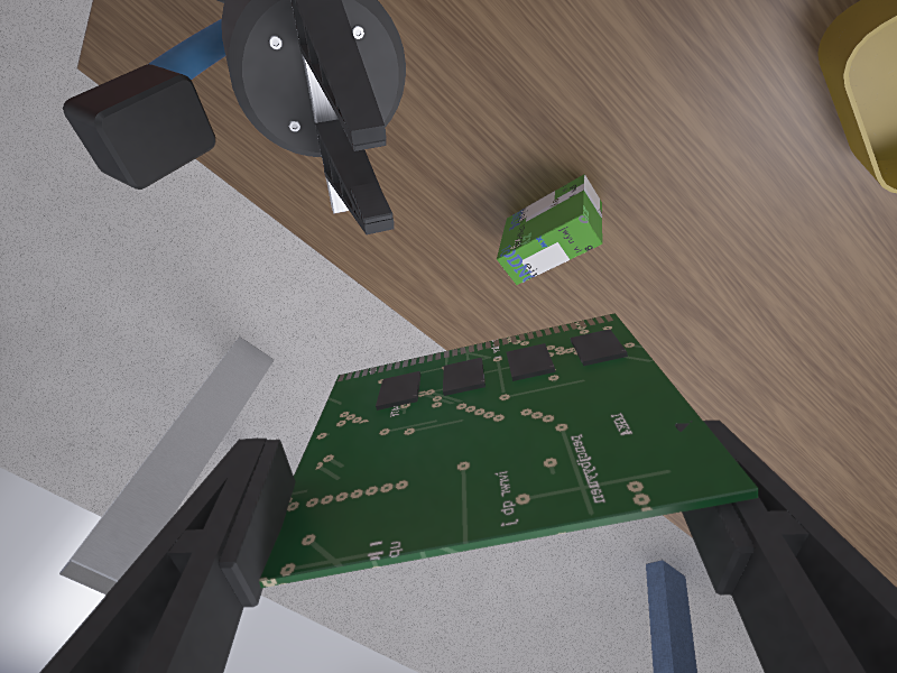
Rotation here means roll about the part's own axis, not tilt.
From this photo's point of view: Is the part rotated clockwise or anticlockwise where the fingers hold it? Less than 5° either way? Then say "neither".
anticlockwise
